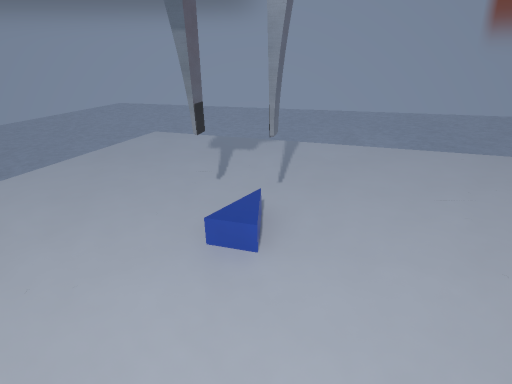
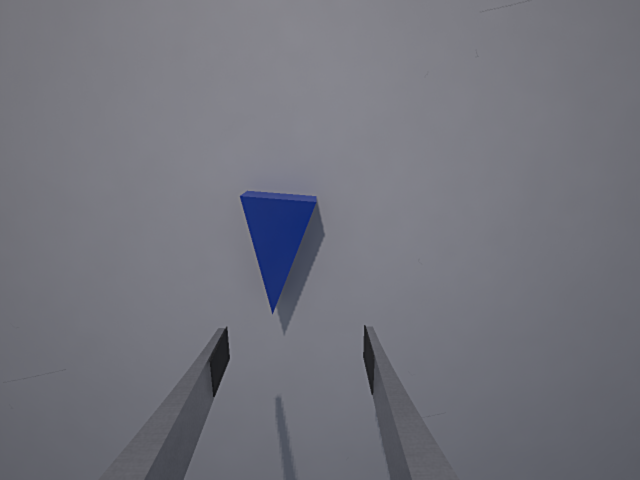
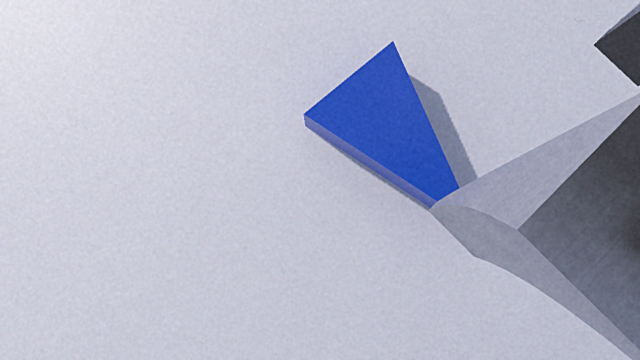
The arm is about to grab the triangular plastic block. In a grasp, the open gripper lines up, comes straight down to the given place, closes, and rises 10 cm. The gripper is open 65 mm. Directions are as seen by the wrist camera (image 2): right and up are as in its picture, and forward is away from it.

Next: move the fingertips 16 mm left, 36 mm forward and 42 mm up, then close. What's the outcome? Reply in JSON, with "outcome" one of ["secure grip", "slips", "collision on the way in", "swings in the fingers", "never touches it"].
{"outcome": "never touches it"}
